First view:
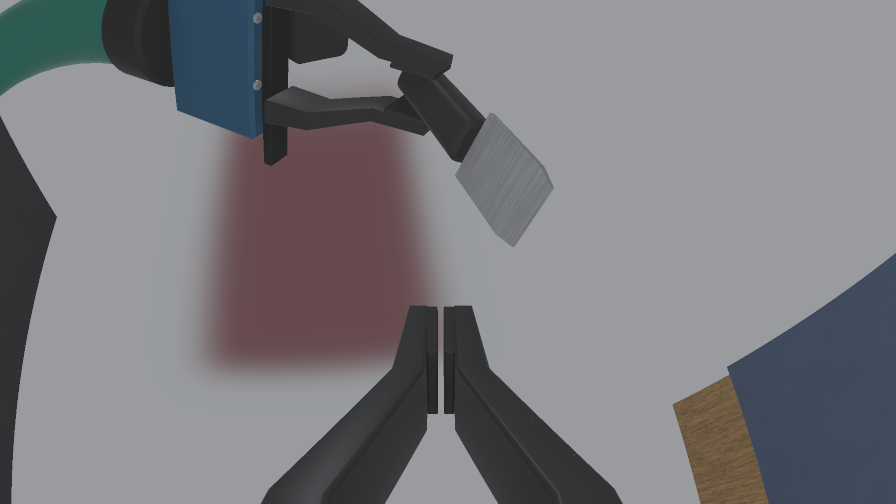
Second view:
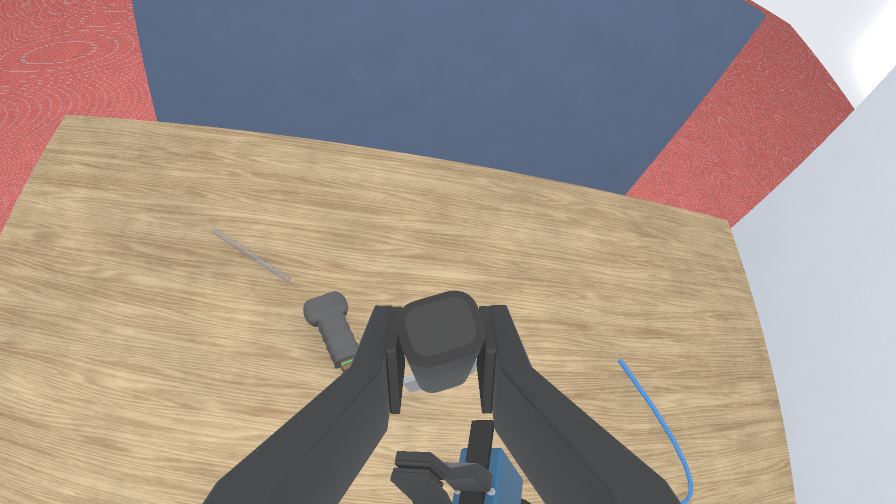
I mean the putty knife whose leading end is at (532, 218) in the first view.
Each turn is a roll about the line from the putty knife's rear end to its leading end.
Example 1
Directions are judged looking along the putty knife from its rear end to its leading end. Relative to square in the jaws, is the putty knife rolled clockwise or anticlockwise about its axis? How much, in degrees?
17 degrees anticlockwise
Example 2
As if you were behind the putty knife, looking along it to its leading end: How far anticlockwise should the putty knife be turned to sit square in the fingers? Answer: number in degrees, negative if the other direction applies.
-17
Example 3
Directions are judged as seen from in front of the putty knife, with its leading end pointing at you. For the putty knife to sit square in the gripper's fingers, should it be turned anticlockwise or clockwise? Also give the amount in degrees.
17 degrees anticlockwise
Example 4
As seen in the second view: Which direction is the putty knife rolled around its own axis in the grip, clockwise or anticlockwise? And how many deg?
17 degrees anticlockwise
